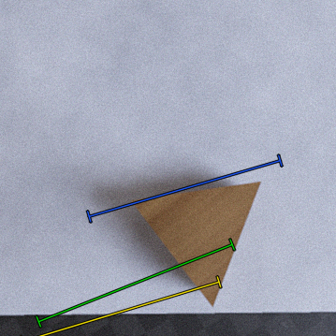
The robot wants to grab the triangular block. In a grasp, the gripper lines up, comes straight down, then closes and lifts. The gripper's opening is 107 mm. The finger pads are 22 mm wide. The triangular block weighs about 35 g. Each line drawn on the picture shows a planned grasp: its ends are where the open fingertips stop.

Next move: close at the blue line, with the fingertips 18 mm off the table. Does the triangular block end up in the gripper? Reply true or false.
true
